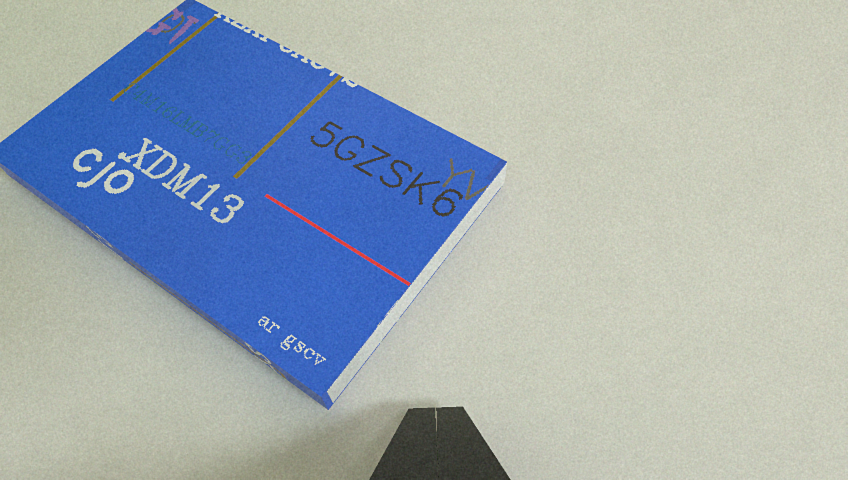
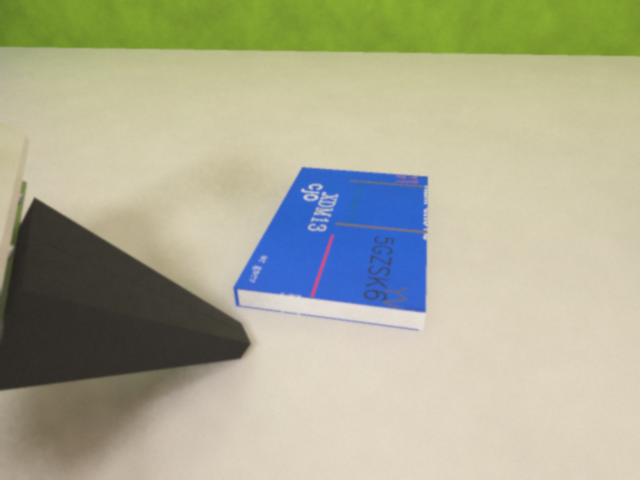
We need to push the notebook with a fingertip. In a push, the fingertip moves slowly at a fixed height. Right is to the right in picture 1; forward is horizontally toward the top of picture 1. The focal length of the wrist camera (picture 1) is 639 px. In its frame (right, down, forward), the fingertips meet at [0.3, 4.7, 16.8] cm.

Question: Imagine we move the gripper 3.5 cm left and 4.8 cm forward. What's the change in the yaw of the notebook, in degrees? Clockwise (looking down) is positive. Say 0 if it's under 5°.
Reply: 0

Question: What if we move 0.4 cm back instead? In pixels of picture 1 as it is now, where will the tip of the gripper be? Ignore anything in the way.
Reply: [436, 433]

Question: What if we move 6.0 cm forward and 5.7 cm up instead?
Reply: [431, 96]
